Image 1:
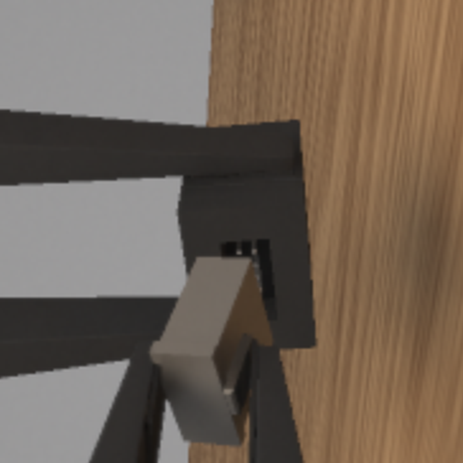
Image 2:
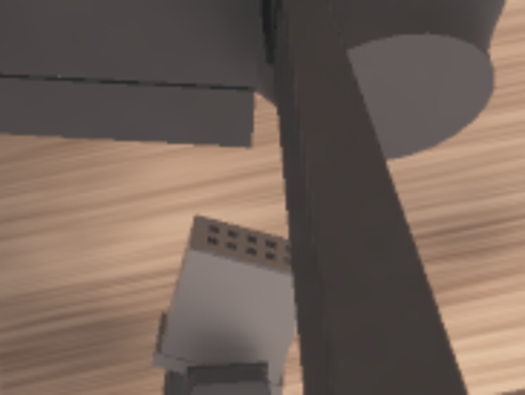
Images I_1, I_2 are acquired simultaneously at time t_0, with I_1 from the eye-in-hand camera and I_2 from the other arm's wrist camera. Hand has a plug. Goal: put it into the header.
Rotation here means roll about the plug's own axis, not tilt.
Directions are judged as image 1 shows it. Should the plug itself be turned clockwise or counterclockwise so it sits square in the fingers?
clockwise
